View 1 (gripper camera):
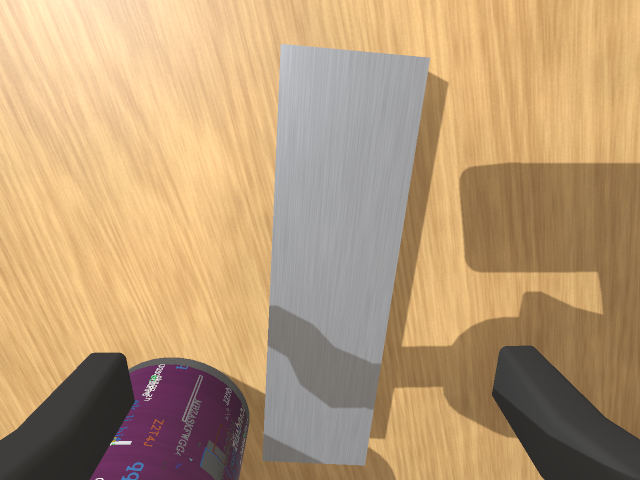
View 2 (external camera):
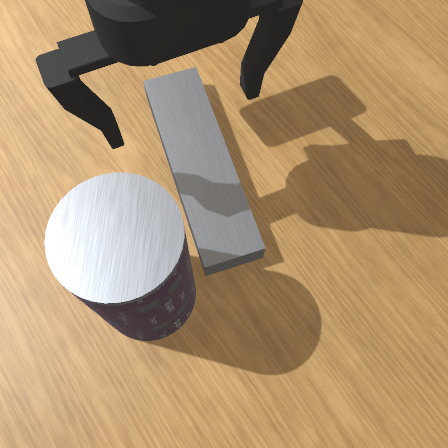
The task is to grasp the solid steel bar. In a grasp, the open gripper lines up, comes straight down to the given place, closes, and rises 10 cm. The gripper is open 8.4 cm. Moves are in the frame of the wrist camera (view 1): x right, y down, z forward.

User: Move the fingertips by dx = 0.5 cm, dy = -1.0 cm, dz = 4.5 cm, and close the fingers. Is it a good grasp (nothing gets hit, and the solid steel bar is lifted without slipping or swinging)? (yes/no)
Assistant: no

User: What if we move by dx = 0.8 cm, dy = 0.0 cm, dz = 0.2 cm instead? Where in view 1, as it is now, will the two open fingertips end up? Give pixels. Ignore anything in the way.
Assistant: (169, 376) and (525, 369)

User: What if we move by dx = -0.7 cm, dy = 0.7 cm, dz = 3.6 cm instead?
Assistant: (160, 361) and (423, 356)

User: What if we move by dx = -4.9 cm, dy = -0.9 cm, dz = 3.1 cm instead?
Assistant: (17, 313) and (291, 309)

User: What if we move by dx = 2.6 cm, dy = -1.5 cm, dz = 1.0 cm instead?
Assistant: (251, 306) and (580, 301)
